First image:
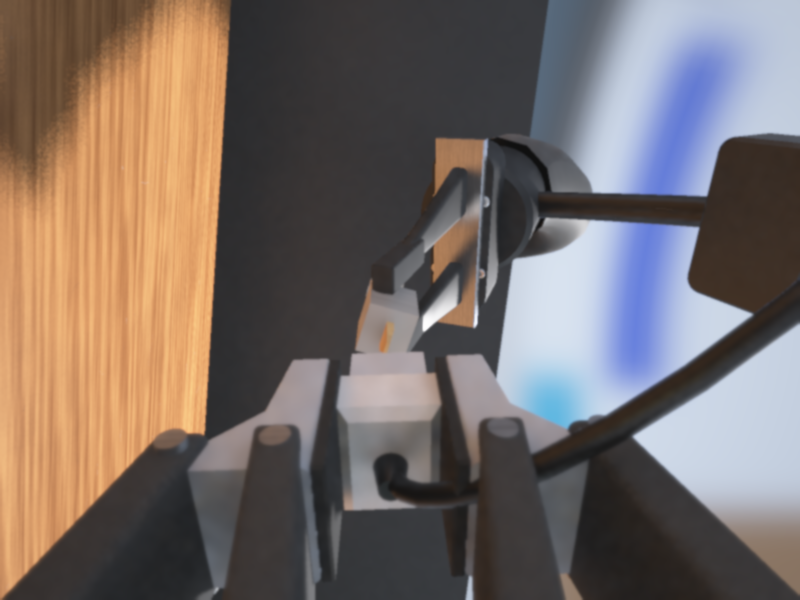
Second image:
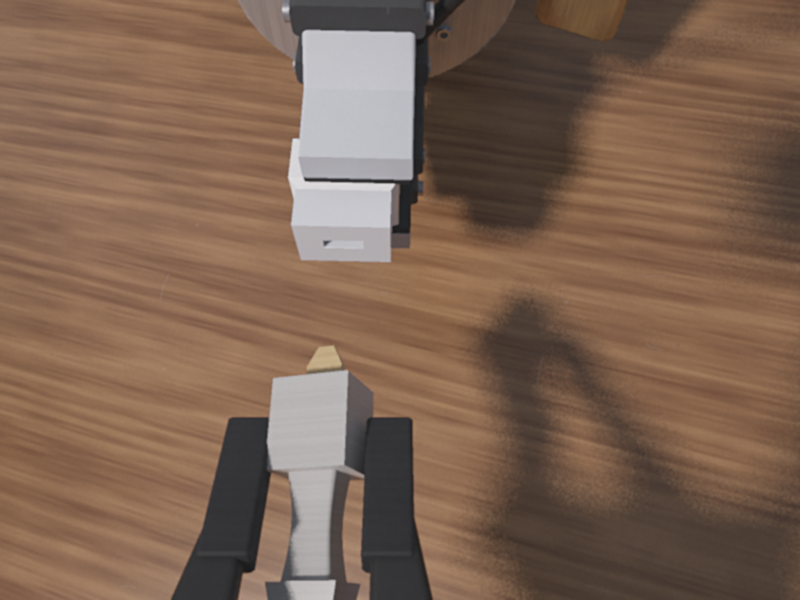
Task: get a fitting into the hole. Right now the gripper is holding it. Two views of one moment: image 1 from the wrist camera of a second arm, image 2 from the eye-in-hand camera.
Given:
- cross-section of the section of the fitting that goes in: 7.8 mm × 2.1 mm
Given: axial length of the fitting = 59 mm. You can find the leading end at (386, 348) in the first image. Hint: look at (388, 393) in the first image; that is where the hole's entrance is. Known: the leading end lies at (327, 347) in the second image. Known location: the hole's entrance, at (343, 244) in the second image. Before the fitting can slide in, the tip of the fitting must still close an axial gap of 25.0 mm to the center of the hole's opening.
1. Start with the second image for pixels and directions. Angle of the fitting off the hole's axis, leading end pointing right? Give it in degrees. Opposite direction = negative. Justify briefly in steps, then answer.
Leading end at (327, 347)
30 mm back along its center line: (319, 492)
If it were straight, that would be at (315, 492)
The difference has a component of 3.3 px right
At about 5.22 px/mm, that's 3.3 / 5.22 = 0.6 mm
Its rear end leans asin(0.6 / 30) = 1° that way, so its leading end points left
Answer: -1
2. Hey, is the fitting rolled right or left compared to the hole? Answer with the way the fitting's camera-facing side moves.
Left
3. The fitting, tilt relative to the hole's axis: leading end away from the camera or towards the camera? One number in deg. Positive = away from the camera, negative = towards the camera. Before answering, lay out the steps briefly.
If it were straight, the fitting would be seen about 70° from end-on
It's seen about 69° from end-on
Its rear end leans 70 - 69 = 1° towards the camera, so its leading end points away from the camera
Answer: 1
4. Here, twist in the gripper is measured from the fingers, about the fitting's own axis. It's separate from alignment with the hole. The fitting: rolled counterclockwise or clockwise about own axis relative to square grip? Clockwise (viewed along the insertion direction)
Counterclockwise
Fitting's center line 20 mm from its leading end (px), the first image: (386, 316)
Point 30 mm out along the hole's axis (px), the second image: (334, 369)
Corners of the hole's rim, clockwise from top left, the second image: (323, 240), (362, 241), (363, 248), (324, 247)
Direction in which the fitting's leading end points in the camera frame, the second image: [0.00, -0.90, 0.43]
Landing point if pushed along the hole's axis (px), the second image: (335, 244)
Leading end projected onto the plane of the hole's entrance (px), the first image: (387, 400)
